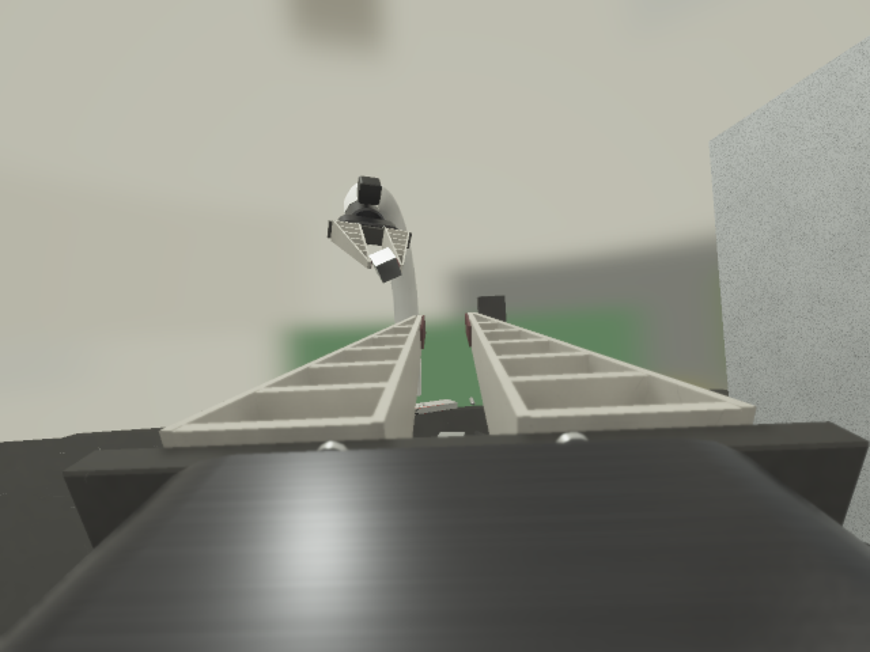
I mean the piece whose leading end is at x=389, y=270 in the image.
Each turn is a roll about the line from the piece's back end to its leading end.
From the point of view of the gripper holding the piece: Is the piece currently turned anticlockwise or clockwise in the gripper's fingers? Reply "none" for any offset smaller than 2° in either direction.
Clockwise
